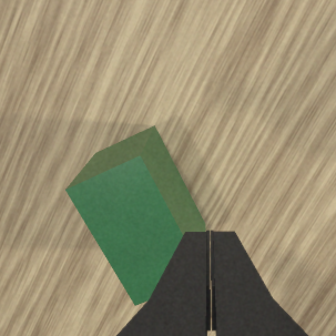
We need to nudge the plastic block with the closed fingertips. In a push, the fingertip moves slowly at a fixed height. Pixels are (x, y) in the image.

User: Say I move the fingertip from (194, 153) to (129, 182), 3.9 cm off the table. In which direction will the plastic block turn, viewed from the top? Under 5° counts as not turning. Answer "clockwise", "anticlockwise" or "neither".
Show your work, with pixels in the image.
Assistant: In the image, it goes mostly left.
The center of mass is at (145, 209). Projected to the push's height, it's at (143, 216).
The push's line passes above the center of mass.
Pushing left, above the center of mass, turns it counterclockwise.
Answer: anticlockwise
